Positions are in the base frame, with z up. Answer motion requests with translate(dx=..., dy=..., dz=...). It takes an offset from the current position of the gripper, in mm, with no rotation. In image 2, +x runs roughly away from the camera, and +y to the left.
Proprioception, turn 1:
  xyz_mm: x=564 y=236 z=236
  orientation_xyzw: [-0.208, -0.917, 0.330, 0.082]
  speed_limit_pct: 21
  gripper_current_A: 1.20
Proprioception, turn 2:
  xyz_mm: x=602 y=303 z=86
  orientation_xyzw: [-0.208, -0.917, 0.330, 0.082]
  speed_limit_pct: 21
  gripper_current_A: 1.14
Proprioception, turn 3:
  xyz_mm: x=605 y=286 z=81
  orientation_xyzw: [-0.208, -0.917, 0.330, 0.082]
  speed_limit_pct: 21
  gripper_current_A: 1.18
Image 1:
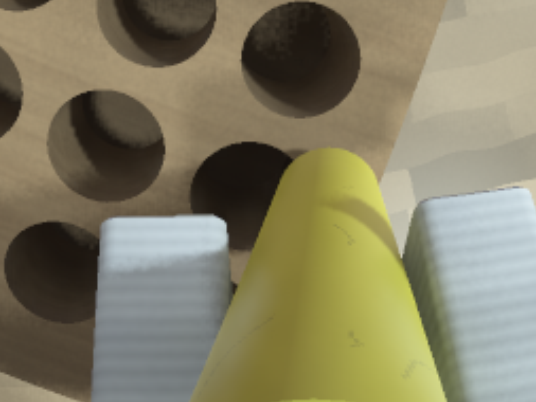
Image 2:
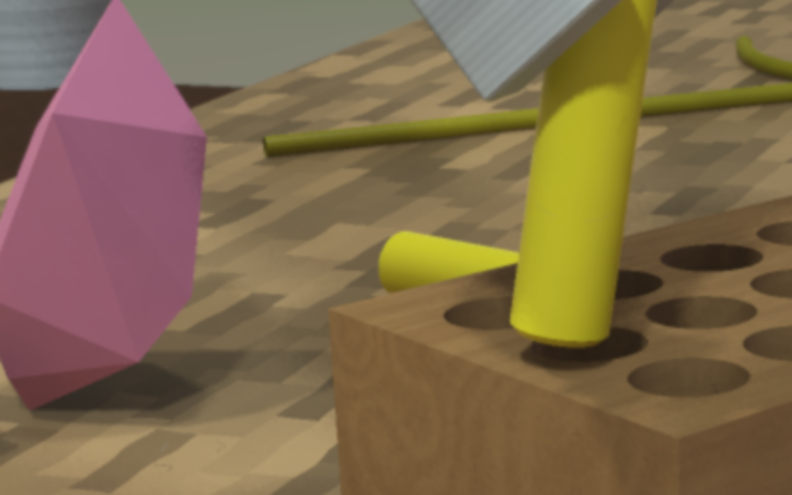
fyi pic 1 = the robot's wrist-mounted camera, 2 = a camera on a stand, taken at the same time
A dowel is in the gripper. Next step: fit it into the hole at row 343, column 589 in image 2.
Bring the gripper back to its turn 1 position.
translate(dx=-41, dy=-50, dz=155)
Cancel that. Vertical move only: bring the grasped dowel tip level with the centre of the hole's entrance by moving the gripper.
translate(dx=0, dy=0, dz=-4)
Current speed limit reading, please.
21%
